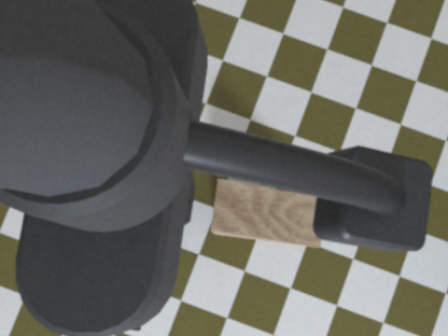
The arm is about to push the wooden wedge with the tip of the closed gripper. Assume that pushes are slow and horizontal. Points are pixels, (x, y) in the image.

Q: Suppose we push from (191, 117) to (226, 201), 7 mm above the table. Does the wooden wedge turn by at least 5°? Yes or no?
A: Yes
